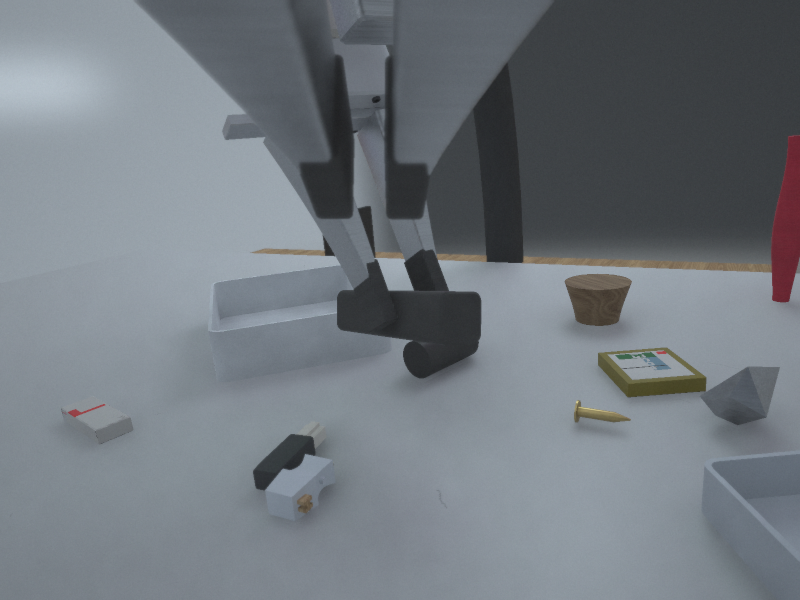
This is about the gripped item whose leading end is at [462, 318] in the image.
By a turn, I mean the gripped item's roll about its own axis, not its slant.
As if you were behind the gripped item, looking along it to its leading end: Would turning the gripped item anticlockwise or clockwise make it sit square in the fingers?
Clockwise
